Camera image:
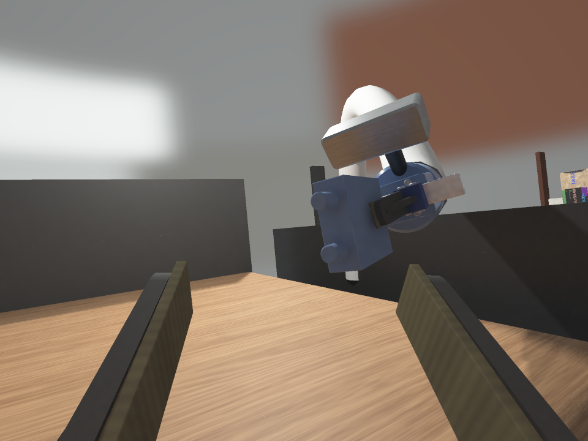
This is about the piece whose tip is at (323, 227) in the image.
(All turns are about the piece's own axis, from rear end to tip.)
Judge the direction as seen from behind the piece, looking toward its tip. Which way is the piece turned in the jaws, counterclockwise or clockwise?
Counterclockwise
